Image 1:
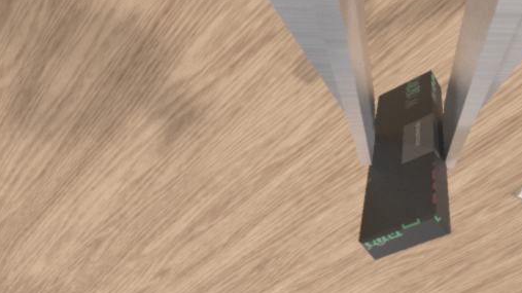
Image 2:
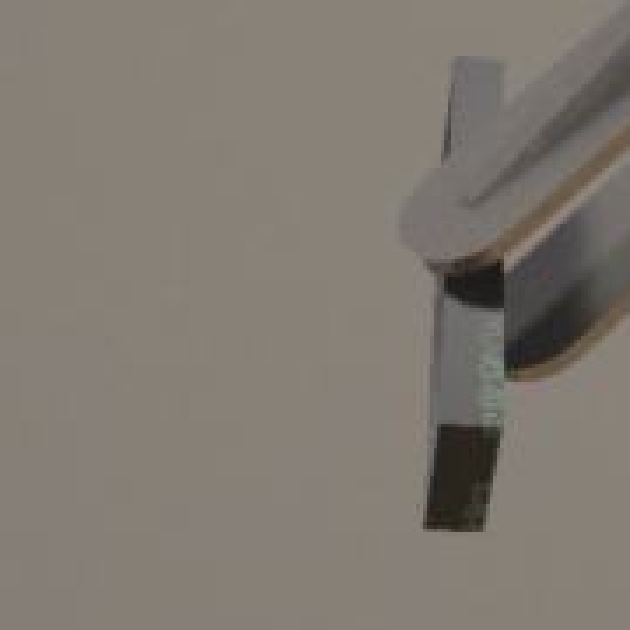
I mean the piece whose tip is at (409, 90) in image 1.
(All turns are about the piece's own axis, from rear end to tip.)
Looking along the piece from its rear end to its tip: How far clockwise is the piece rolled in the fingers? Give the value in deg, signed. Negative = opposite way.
-31
